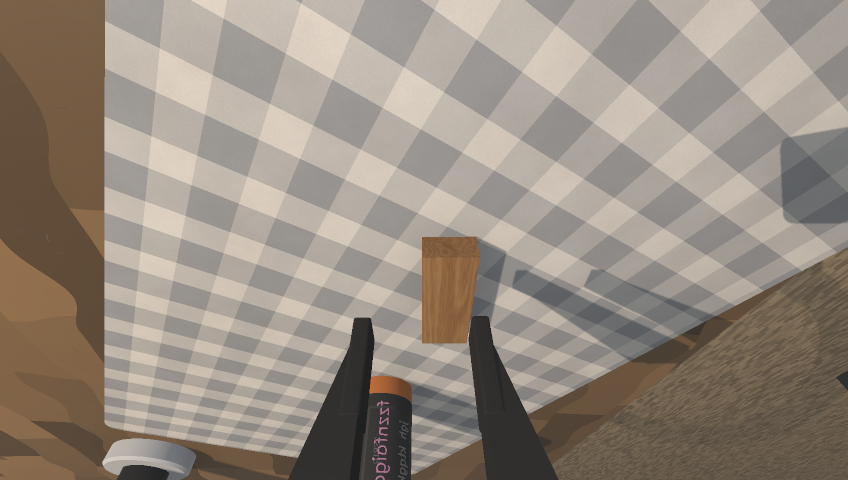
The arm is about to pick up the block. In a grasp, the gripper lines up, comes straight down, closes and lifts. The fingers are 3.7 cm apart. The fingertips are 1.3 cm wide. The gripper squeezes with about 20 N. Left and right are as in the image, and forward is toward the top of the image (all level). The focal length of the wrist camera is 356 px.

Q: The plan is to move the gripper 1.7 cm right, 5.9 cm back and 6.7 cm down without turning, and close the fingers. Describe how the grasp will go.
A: It's held firmly, and lifts cleanly.
